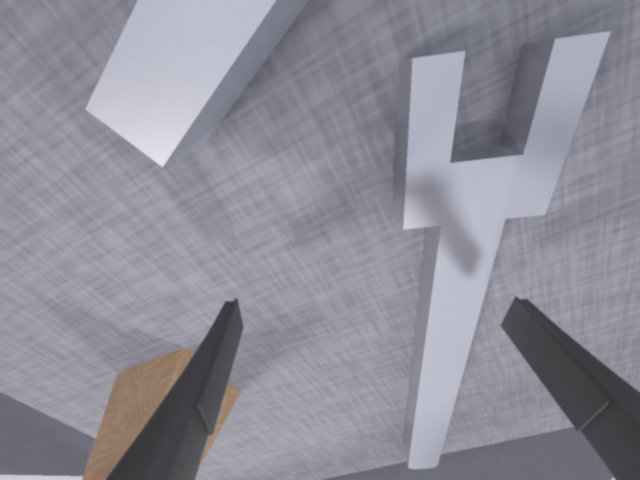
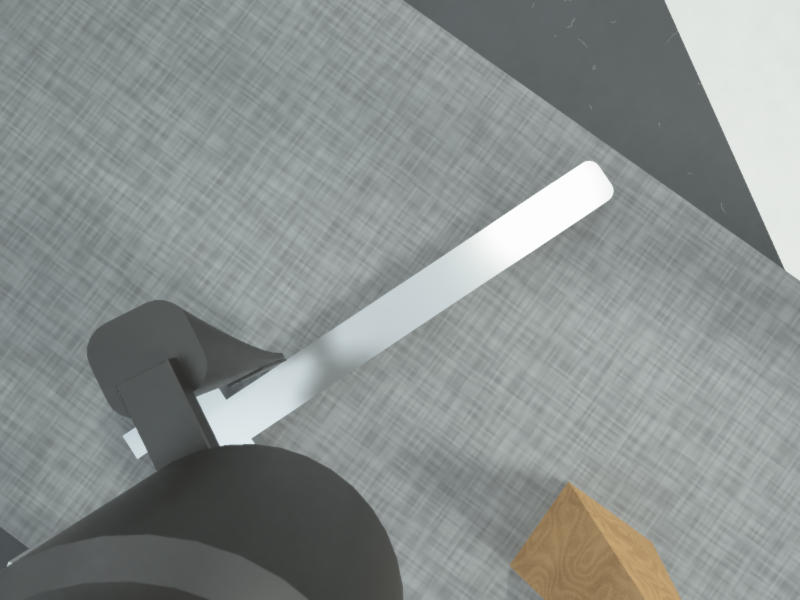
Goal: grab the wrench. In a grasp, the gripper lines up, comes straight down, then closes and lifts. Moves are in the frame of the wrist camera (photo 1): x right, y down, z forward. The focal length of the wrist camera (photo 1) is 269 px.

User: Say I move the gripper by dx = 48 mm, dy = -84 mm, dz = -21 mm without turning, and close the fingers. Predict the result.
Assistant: It swings in the fingers, since they grip too far from its center of mass.

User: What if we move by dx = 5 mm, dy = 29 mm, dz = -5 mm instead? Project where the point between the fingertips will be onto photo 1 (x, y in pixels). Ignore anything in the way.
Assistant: (391, 389)
